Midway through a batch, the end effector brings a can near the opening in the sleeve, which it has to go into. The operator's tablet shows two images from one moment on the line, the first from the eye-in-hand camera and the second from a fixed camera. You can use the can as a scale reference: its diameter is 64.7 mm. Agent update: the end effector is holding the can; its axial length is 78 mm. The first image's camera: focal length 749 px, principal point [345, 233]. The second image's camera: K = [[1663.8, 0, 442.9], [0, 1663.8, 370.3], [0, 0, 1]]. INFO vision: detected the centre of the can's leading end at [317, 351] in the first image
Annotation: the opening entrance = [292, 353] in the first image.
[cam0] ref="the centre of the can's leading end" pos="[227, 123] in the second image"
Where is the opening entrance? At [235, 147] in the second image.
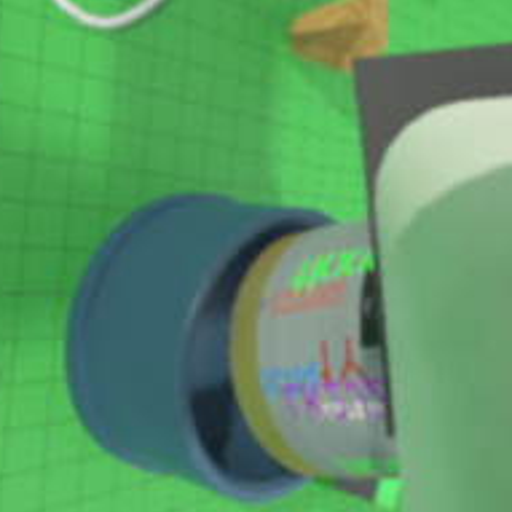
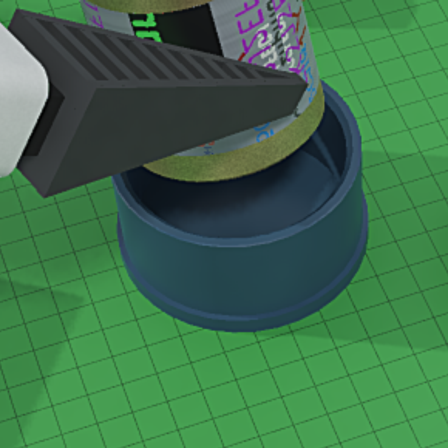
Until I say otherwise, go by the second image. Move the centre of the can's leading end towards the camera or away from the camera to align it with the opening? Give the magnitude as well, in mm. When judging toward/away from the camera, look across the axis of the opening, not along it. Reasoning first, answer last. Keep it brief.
The second image: leading end at [227, 123], opening at [235, 147]
The first image: leading end at [317, 351], opening at [292, 353]
Let g be the gap along the axis, d the offset away from the second image's camera, and s the offset to the right in the second image
s ≈ -1.7 mm
In the second image it looks 7.9 mm out along the axis: 0.67 g + 0.75 d = 7.9
In the first image it looks -2.1 mm across the axis (down is positive): -1.0 d + 0.02 s = -2.1
Solving: g = 9.5 mm, d = 2.1 mm
Answer: Towards, 2.1 mm
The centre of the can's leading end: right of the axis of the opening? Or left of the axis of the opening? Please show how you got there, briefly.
Leading end at [227, 123], opening at [235, 147]
Gap along the axis ≈ 9.5 mm
Pushed straight in, it lands at [229, 142]
Its miss has a component of 5.1 px left
Scale that way ≈ 3.07 px/mm
Offset = 5.1 / 3.07 = 1.7 mm
Answer: Left
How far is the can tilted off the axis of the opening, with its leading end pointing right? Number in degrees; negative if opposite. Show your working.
Leading end at [227, 123]
30 mm back along its center line: [205, 45]
If it were straight, that would be at [220, 56]
The difference has a component of 13.9 px left
At about 3.25 px/mm, that's 13.9 / 3.25 = 4.3 mm
Its rear end leans asin(4.3 / 30) = 8° that way, so its leading end points right
Answer: 8
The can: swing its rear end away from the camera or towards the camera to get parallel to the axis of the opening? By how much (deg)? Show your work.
Leading end at [227, 123]
30 mm back along its center line: [205, 45]
If it were straight, that would be at [220, 56]
The difference has a component of 15.6 px away from the camera
At about 2.33 px/mm, that's 15.6 / 2.33 = 6.7 mm
Its rear end leans asin(6.7 / 30) = 13° that way, so its leading end points towards the camera
Answer: Towards, 13 degrees
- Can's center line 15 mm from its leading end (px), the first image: [359, 346]
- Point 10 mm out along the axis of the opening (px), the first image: [320, 360]
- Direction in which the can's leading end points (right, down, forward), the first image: [-0.74, 0.17, 0.64]
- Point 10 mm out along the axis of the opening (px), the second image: [233, 126]
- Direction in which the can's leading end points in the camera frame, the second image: [0.14, 0.71, 0.69]
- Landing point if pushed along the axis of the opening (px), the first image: [290, 345]
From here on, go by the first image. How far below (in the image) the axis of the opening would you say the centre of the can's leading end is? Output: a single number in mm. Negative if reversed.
-2.2
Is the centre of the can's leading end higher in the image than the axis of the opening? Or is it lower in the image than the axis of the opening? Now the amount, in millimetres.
Higher, 2.2 mm
